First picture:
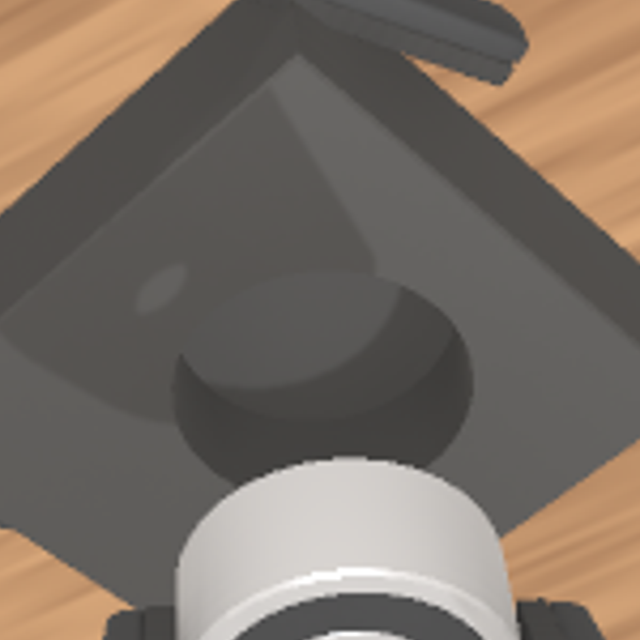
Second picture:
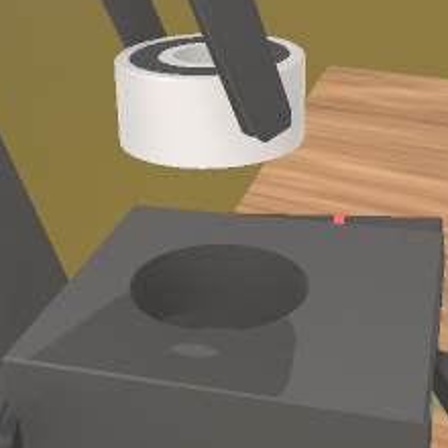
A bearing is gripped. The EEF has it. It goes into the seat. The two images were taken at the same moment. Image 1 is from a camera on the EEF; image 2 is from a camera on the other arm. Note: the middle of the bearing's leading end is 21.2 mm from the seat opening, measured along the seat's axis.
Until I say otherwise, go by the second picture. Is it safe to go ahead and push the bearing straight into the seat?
Yes. It's lined up and straight, so slide it straight in.
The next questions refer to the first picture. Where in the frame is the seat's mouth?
(322, 392)
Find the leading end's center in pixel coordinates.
(340, 582)
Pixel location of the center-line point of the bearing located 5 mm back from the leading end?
(346, 636)
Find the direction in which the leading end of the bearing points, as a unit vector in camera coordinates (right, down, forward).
[-0.04, -0.55, 0.83]
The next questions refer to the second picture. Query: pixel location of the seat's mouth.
(218, 283)
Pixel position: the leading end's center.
(211, 135)
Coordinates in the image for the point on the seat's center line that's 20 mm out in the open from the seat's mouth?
(214, 143)
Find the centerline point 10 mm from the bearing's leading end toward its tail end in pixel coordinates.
(209, 57)
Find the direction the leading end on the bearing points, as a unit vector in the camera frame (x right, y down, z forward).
[0.05, 0.93, 0.35]
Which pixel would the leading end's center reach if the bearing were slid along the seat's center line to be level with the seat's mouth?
(215, 284)
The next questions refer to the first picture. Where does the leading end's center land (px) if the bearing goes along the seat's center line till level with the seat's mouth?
(321, 387)
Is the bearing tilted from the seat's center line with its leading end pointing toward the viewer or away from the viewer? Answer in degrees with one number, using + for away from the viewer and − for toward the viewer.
0
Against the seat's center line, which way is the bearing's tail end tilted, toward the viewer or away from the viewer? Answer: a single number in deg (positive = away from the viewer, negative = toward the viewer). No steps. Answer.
0
